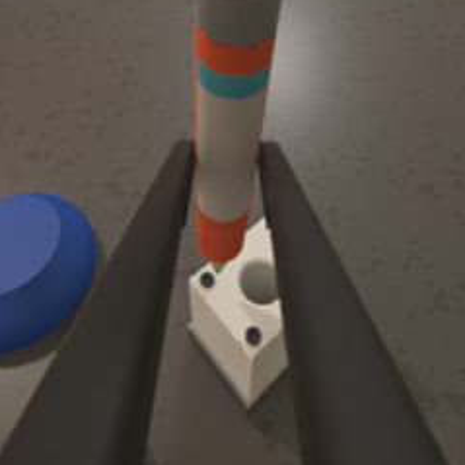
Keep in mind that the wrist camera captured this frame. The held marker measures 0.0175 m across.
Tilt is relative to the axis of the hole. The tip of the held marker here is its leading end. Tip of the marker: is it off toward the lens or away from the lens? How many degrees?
Away from the lens, 6°
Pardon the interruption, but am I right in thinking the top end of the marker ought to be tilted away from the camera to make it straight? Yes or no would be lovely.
Yes
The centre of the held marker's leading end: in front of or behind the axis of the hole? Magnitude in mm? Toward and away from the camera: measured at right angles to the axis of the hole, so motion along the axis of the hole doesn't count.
In front, 4.1 mm
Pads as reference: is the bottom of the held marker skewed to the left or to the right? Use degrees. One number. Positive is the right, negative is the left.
-2
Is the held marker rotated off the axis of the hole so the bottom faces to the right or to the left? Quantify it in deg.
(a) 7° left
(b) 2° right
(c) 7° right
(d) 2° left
d
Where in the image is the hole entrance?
[261, 281]
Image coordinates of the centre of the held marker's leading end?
[217, 271]
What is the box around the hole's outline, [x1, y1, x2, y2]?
[239, 260, 283, 304]
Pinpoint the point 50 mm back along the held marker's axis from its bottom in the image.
[222, 210]
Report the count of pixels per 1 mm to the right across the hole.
2.4
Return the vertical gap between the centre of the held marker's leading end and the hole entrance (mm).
12.9 mm
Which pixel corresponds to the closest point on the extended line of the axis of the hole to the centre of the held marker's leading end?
[263, 265]
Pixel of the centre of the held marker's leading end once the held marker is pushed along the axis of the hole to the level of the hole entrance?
[217, 287]
